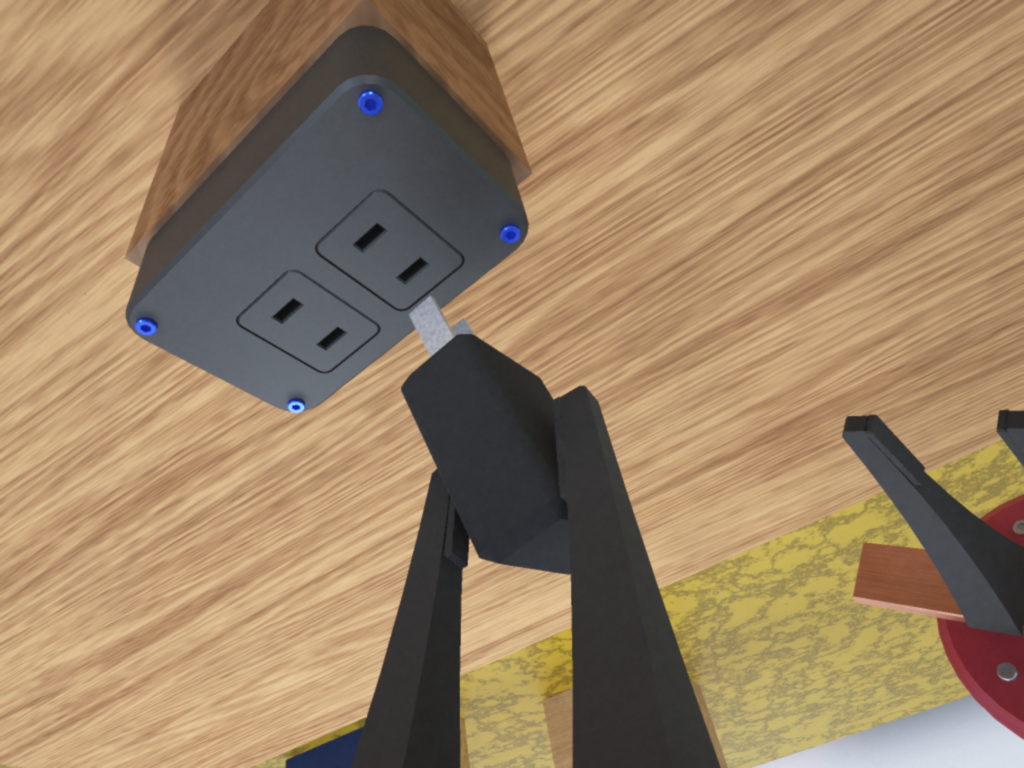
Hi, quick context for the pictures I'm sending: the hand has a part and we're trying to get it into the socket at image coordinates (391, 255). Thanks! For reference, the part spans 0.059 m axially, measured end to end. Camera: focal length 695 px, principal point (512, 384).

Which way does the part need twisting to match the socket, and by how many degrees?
Counterclockwise, 4.0°

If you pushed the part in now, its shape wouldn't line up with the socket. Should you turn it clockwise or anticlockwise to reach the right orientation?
Turn it anticlockwise.

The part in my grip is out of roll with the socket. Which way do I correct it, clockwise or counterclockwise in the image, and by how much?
Counterclockwise, by 4.0°.

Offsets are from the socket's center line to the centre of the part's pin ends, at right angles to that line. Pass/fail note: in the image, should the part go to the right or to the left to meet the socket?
To the left

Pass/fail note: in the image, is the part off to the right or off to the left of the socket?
Off to the right

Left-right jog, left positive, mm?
9 mm

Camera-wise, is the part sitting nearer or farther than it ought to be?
farther

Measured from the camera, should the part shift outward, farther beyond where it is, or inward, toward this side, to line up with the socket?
Inward

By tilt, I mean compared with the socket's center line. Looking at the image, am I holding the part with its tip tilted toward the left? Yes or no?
Yes

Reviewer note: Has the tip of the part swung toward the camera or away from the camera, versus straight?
The tip has swung 7.3° toward the camera.
